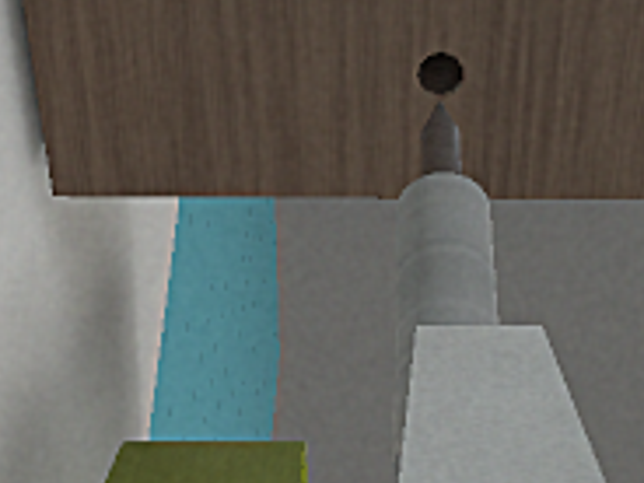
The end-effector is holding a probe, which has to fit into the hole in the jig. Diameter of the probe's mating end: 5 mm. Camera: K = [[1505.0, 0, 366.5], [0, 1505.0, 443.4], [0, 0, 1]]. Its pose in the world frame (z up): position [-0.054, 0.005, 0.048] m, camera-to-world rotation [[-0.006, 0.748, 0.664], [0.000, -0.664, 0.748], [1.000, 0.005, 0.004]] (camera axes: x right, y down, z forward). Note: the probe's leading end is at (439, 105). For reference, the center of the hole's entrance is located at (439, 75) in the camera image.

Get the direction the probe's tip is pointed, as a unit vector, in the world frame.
[-0.04, 1.00, 0.02]
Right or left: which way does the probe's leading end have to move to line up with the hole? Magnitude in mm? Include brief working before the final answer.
Tip at (439, 105), hole at (439, 75)
Gap along the axis ≈ 8.2 mm
Pushed straight in, it lands at (437, 75)
Its miss has a component of 2.8 px left
Scale that way ≈ 7.32 px/mm
Offset = 2.8 / 7.32 = 0.4 mm
=> 0.4 mm right
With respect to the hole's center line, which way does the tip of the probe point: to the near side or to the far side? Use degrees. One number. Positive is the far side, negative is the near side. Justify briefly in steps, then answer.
If it were straight, the probe would be seen about 29° from end-on
It's seen about 31° from end-on
Its tail end leans 31 - 29 = 2° to the far side, so its tip points to the near side
=> -2
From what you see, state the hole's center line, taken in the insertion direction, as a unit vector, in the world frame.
[0.00, 1.00, 0.00]
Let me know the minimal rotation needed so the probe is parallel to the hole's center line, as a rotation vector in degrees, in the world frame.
[-1, 0, -2]
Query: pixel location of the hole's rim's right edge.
(462, 73)
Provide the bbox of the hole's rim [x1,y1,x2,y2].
[417, 54, 462, 95]
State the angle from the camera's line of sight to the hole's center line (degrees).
28
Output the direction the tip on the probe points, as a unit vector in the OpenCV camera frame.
[0.02, -0.69, 0.72]
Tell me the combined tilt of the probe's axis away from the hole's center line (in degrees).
2
